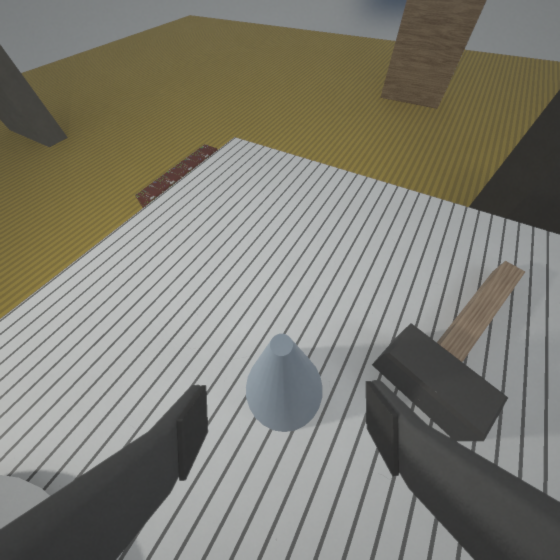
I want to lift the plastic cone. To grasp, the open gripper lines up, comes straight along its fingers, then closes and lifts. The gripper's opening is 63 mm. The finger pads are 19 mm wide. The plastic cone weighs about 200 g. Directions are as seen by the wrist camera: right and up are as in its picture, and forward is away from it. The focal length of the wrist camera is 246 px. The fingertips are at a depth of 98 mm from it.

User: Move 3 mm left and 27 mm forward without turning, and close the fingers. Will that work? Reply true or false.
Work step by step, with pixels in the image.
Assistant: Open fingertips: (216, 380) and (340, 377)
Their height above the table: 128 mm
Way in: clear.
Between the pads: nothing. They close 7 mm short of it.
Answer: false
